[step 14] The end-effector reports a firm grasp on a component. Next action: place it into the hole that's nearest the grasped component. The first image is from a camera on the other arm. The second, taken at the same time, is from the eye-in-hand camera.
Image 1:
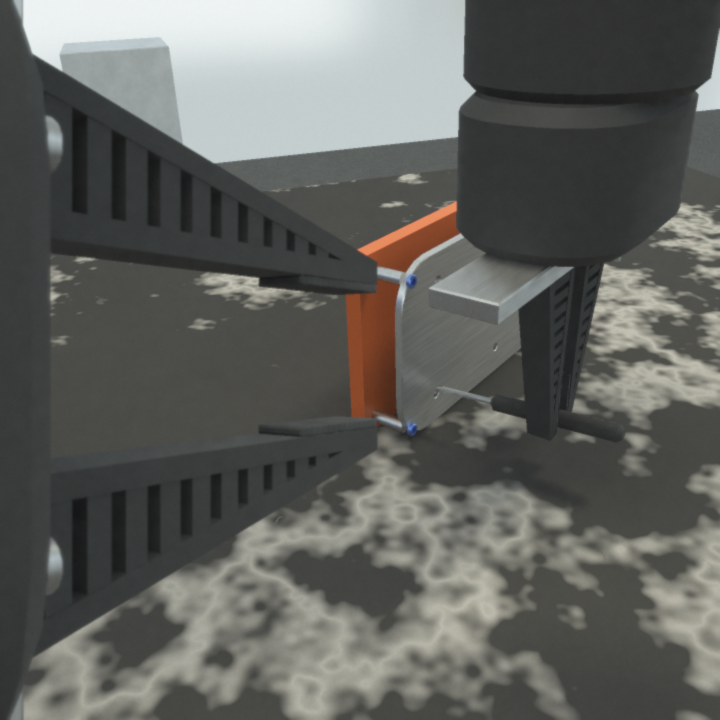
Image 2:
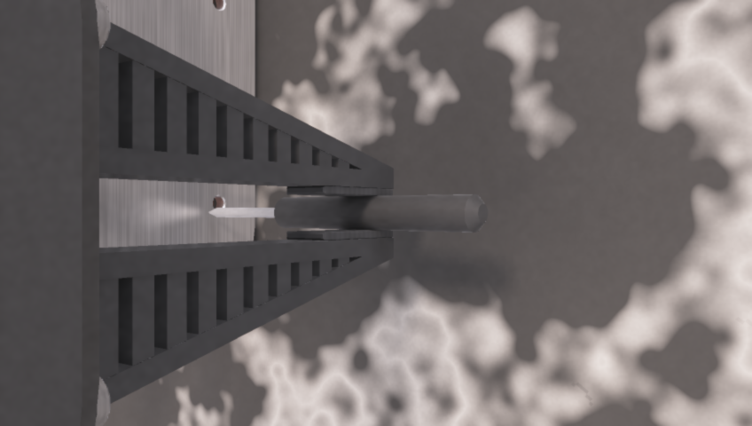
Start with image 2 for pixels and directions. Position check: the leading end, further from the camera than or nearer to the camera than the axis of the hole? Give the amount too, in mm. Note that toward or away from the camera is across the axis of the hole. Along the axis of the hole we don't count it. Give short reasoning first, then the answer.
Image 2: leading end at (209, 212), hole at (219, 203)
Image 1: leading end at (436, 387), hole at (436, 393)
Let g be the gap along the axis, d the offset away from image 2's camera, and s the offset downward in image 2
s ≈ 2.1 mm
In image 2 it looks -2.3 mm out along the axis: 0.67 g + 0.74 d - 0.01 s = -2.3
In image 1 it looks -2.2 mm across the axis (down is positive): 0.81 d + 0.59 s = -2.2
Solving: g = 1.3 mm, d = -4.2 mm
Answer: 4.2 mm nearer

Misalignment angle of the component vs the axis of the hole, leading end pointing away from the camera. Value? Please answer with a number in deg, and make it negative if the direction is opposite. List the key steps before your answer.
Leading end at (209, 212)
50 mm back along its center line: (370, 213)
If it were straight, that would be at (383, 212)
The difference has a component of 12.3 px nearer to the camera
At about 3.0 px/mm, that's 12.3 / 3.0 = 4.1 mm
Its back end leans asin(4.1 / 50) = 5° that way, so its leading end points further from the camera
Answer: 5

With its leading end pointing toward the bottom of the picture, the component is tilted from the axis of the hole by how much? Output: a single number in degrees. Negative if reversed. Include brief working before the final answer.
Leading end at (209, 212)
50 mm back along its center line: (370, 213)
If it were straight, that would be at (383, 212)
The difference has a component of 0.5 px toward the bottom of the picture
At about 5.22 px/mm, that's 0.5 / 5.22 = 0.1 mm
Its back end leans asin(0.1 / 50) = 0° that way
Answer: 0
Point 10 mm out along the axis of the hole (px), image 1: (458, 400)
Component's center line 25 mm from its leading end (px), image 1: (492, 401)
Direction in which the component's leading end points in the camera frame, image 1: [-0.78, -0.19, 0.59]
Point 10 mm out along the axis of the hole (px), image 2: (248, 203)
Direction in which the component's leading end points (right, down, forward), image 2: [-0.77, 0.00, 0.64]
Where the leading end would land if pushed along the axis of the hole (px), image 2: (205, 212)
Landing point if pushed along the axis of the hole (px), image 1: (433, 386)
